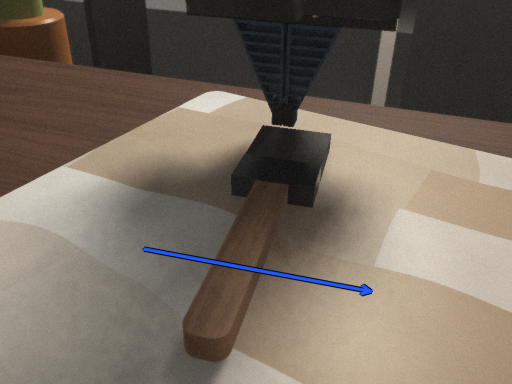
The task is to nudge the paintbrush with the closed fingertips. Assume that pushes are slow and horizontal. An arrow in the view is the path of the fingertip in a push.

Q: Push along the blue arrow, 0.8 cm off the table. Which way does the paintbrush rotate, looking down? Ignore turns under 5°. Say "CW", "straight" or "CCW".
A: CCW
